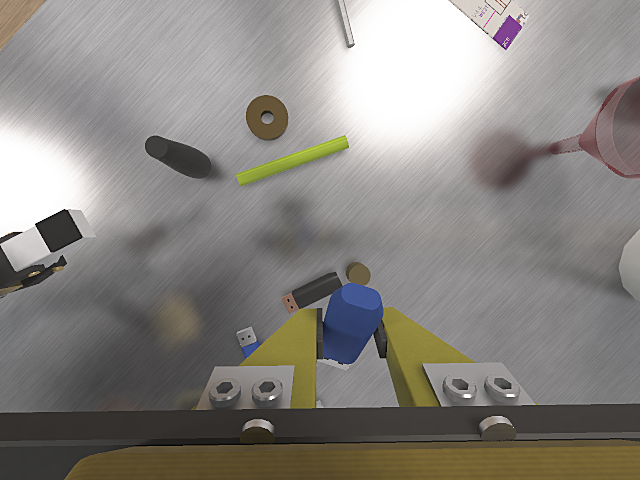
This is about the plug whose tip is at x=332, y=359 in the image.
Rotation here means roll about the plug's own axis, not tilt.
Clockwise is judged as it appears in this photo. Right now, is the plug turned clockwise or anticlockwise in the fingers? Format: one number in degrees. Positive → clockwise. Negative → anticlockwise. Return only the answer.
17
